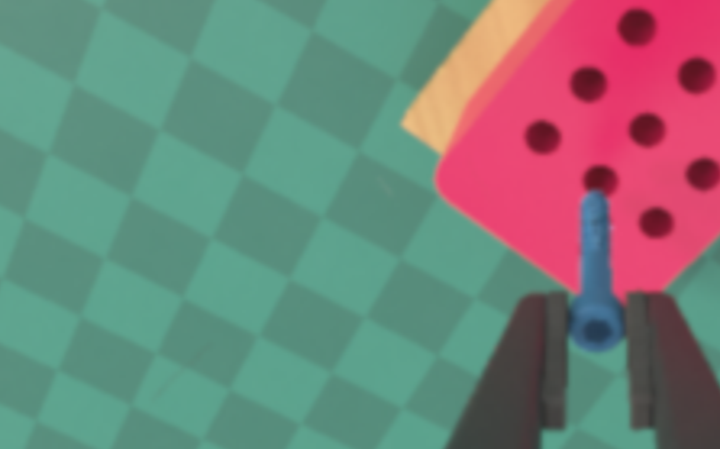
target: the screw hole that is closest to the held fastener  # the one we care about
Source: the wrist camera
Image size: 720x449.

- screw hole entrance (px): (600, 181)
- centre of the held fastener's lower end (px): (595, 204)
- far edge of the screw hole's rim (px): (597, 197)
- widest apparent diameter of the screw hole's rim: 38 px
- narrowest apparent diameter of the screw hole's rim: 34 px
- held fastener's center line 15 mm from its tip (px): (596, 263)
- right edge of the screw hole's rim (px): (619, 184)
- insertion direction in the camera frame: [0.07, -0.53, 0.85]
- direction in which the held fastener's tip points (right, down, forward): [-0.01, -0.52, 0.85]
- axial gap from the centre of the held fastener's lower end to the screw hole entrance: 8.4 mm
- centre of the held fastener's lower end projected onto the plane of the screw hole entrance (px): (600, 175)
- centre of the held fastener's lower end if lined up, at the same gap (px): (595, 210)
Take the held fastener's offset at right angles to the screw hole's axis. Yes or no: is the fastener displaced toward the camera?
Yes
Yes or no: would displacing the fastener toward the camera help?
No
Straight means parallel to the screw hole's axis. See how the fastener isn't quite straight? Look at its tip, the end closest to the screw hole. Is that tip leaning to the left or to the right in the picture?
Left
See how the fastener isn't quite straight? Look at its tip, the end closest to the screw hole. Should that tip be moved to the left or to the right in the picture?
Right
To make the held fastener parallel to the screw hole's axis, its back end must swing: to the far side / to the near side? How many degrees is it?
far side, 1°
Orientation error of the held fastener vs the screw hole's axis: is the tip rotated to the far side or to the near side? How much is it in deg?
far side, 1°
